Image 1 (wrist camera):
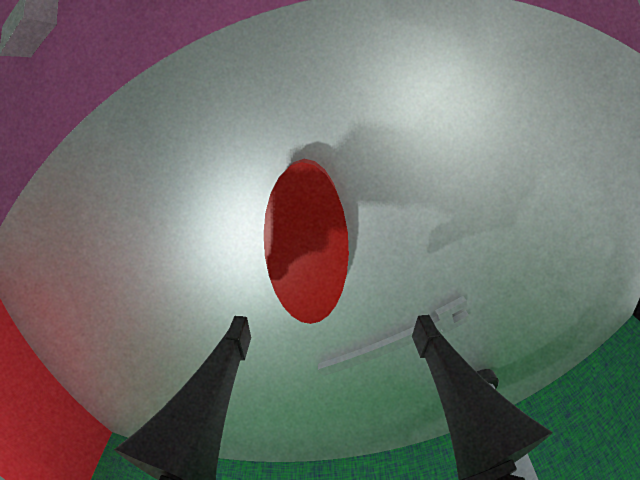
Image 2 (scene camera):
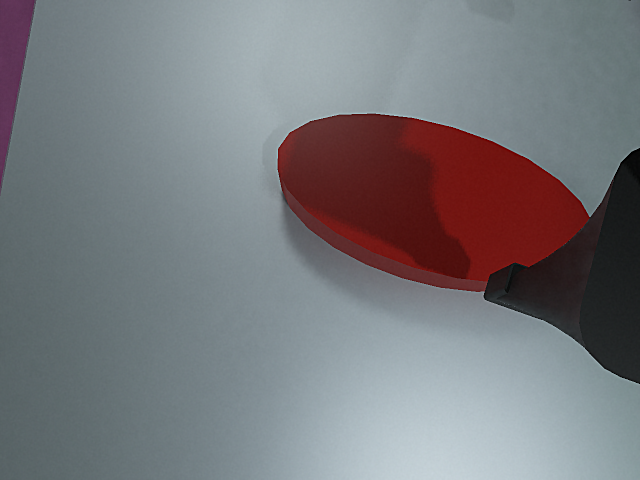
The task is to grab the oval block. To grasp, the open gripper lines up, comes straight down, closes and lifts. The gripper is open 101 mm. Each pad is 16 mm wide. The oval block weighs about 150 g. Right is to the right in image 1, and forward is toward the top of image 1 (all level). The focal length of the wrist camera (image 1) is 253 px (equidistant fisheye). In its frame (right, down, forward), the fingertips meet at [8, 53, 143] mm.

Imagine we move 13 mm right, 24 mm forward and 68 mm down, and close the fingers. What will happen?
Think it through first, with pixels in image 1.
Open fingertips: [281, 245] and [407, 246]
Their height above the table: 7 mm
Way in: a finger hits the oval block at [265, 246].
Answer: A finger hits the oval block on the way in.

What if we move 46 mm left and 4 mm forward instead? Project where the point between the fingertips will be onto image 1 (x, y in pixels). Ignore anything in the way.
[255, 323]

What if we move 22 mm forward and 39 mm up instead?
[339, 355]

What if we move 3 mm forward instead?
[333, 326]

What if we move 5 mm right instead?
[341, 330]
